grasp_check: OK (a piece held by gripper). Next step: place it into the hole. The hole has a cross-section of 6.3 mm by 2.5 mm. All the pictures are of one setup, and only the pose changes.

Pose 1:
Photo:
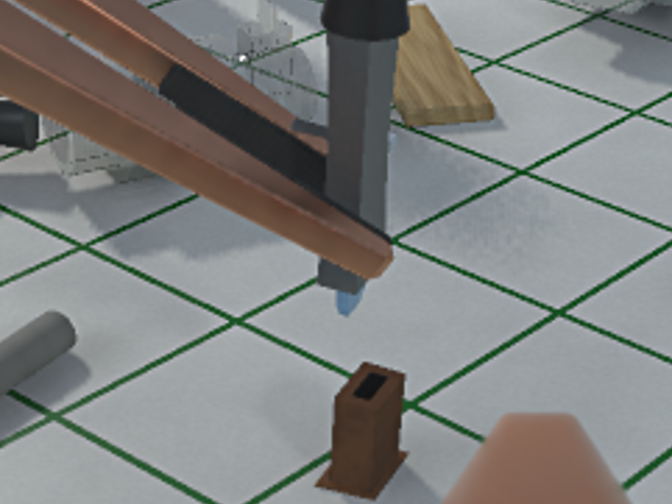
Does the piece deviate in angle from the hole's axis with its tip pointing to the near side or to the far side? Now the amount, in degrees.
0°

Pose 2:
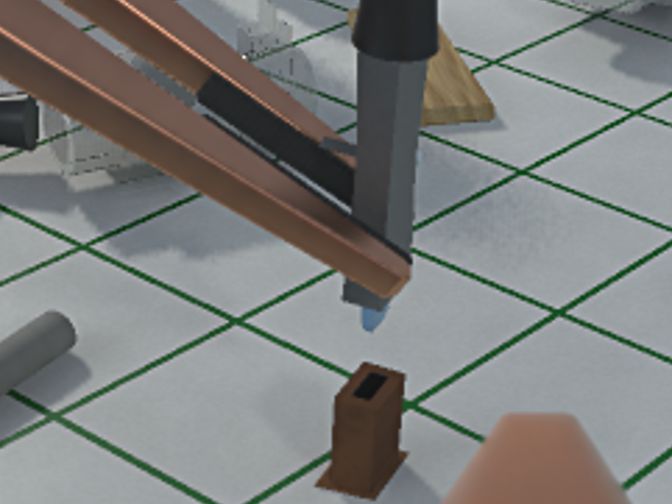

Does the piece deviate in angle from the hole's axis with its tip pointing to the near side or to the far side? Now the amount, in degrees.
0°

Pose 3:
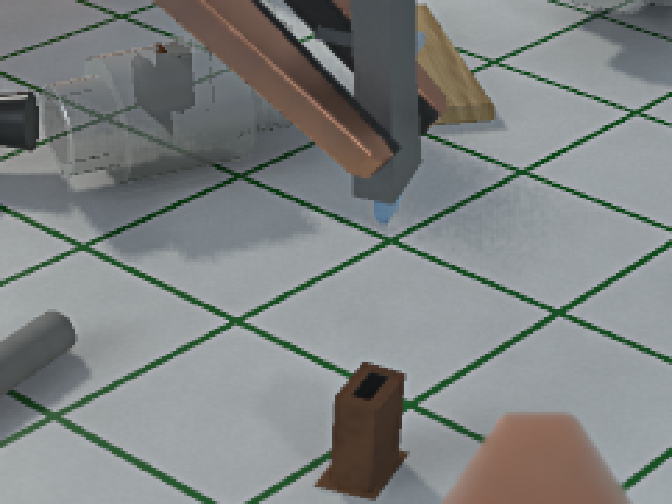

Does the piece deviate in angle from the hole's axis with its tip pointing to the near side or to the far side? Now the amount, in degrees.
6° to the far side

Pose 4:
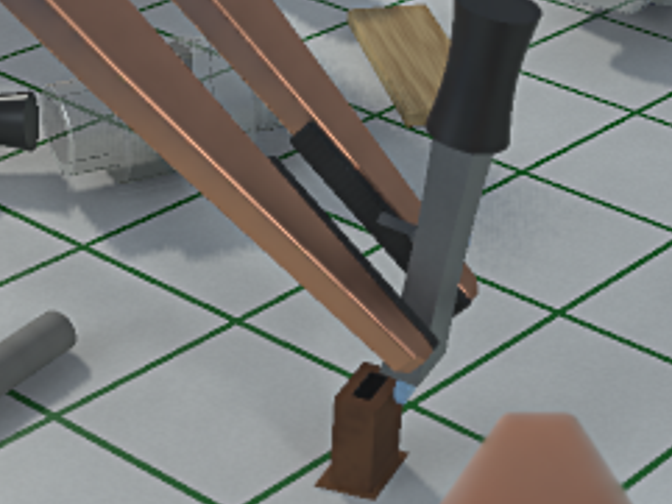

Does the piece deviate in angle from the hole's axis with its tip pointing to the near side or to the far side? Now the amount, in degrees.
1° to the near side

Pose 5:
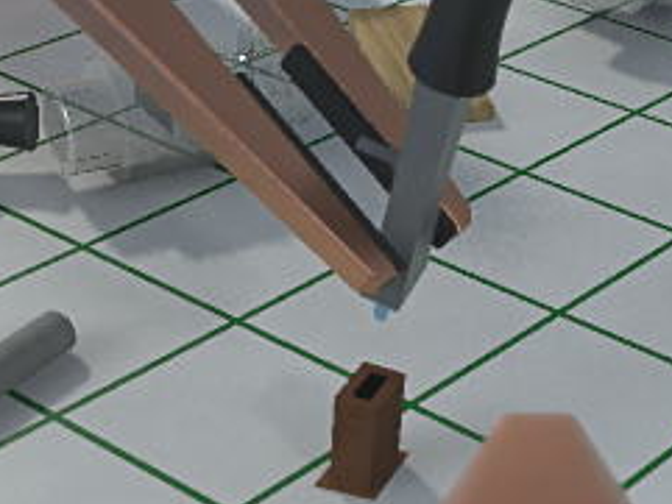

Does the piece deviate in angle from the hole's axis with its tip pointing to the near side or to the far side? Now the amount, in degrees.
11° to the far side

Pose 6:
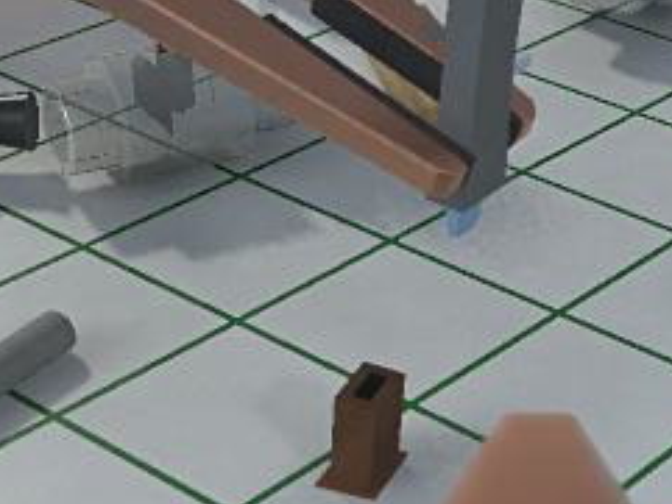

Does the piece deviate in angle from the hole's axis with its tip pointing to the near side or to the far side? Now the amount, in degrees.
0°

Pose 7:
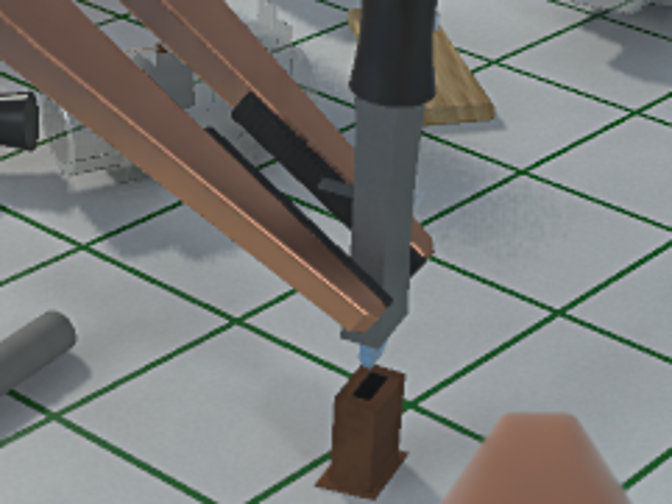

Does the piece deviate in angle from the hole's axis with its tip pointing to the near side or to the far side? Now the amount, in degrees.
0°

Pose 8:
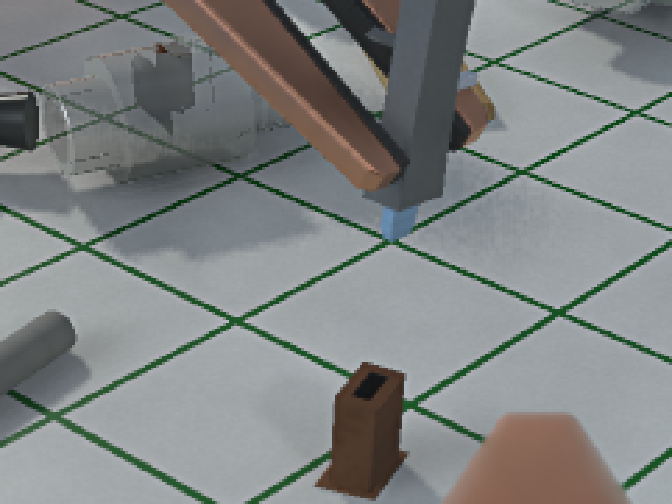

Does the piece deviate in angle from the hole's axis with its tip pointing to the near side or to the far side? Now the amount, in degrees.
8° to the near side
